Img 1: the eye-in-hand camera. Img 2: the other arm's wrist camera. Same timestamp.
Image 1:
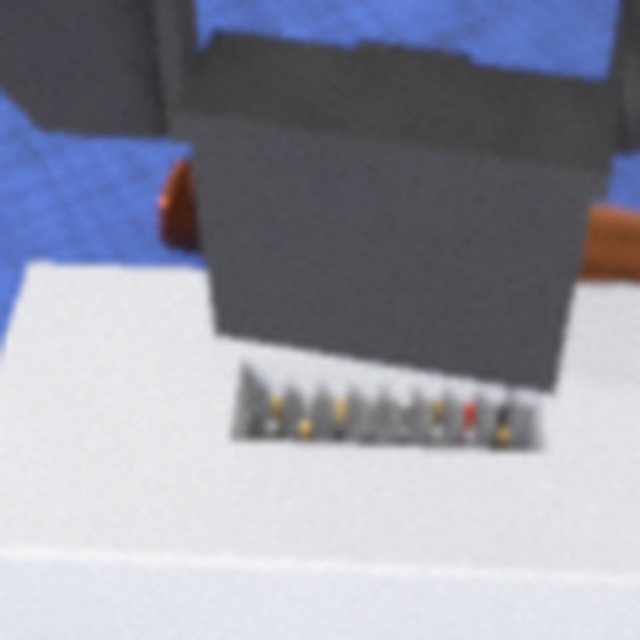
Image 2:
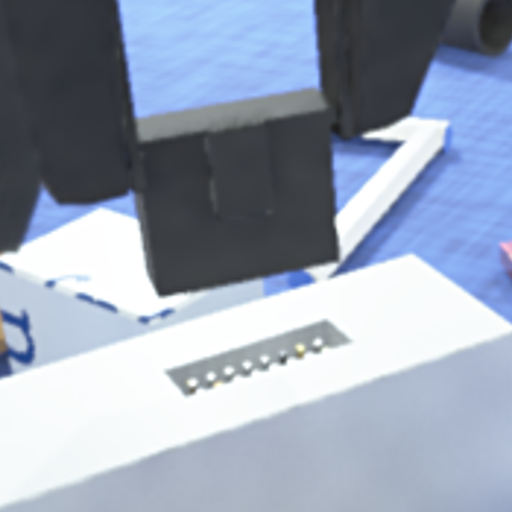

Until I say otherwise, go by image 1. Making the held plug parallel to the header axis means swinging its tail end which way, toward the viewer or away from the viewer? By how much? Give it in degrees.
0 degrees

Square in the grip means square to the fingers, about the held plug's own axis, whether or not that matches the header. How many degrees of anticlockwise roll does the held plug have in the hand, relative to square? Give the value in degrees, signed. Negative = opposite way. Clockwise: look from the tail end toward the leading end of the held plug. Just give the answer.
-10

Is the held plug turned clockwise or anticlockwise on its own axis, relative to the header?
Clockwise

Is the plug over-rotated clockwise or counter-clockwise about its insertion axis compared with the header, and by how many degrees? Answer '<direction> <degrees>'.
clockwise 10

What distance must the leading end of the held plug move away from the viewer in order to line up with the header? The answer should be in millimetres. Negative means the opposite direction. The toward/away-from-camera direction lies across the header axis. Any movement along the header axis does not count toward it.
1.9

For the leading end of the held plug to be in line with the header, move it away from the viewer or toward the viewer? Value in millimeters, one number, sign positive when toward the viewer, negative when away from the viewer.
-1.9

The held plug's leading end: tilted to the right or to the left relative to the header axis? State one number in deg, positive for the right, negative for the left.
0

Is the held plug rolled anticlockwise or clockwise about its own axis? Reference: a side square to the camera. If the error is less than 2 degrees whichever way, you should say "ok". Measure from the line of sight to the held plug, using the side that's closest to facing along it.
Clockwise
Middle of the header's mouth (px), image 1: (388, 403)
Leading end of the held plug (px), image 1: (391, 326)
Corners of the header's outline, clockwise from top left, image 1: (240, 356), (540, 368), (547, 454), (228, 441)
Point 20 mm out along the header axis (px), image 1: (394, 217)
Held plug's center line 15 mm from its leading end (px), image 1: (396, 164)
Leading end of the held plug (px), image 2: (243, 269)
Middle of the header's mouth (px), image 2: (259, 356)
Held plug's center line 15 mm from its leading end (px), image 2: (230, 156)
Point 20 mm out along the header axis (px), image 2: (243, 211)
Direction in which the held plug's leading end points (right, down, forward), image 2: [0.05, 0.88, 0.47]
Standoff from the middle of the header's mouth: 11.4 mm
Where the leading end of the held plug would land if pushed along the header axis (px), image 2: (252, 349)
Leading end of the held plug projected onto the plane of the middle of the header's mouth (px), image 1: (388, 424)
